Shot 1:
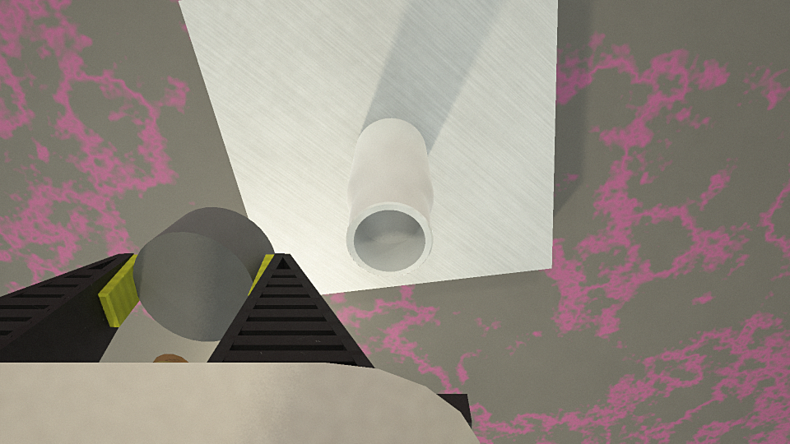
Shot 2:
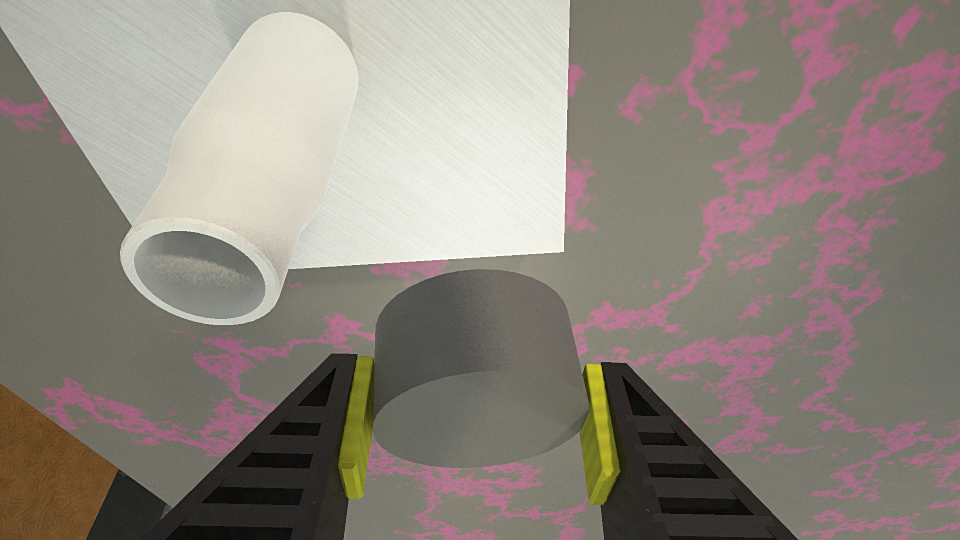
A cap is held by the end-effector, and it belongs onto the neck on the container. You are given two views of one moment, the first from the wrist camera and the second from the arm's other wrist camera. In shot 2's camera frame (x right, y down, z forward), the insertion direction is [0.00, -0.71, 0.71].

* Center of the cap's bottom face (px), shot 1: (222, 258)
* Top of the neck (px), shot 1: (389, 241)
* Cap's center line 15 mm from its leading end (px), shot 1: (195, 288)
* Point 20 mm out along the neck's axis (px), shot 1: (388, 284)
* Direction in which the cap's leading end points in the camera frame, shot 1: [0.09, -0.39, 0.91]
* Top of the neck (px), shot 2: (201, 278)
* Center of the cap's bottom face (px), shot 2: (472, 329)
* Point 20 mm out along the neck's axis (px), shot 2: (151, 383)
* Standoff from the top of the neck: 8.7 mm
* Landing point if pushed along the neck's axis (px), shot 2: (473, 288)
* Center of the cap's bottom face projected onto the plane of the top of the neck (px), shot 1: (232, 241)

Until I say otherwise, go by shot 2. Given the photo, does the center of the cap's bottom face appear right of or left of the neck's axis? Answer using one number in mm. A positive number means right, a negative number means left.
+41.7

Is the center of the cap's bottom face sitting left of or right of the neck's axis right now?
Right

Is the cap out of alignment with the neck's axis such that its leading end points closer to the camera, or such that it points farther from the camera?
Closer

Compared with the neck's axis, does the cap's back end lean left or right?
Right
